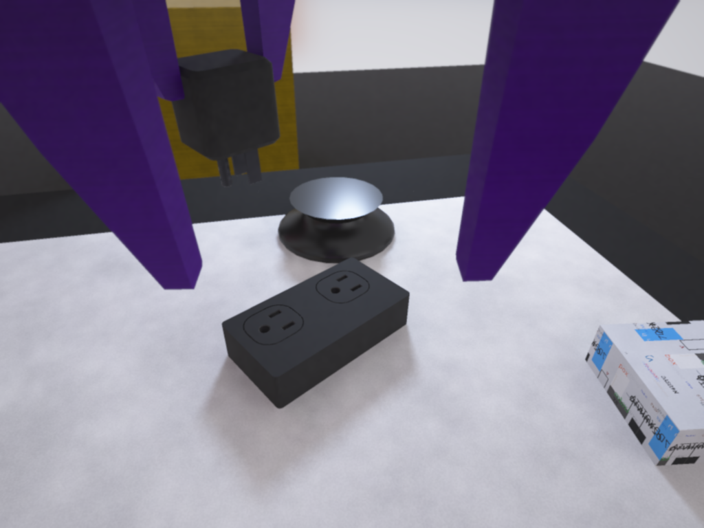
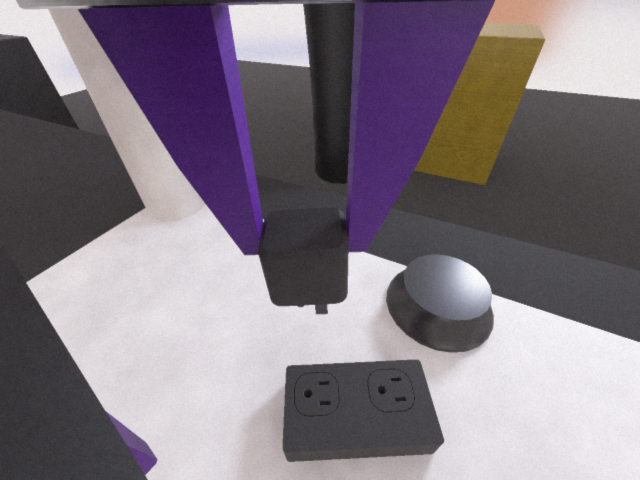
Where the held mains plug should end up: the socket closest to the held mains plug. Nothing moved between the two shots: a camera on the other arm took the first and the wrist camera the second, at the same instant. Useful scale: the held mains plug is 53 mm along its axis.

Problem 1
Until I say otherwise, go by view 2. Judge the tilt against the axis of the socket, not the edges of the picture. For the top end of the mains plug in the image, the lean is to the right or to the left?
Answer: left

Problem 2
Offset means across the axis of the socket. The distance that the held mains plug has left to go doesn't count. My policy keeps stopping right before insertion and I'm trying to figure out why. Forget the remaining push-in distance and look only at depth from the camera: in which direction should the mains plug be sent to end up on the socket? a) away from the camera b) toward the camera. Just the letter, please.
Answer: b
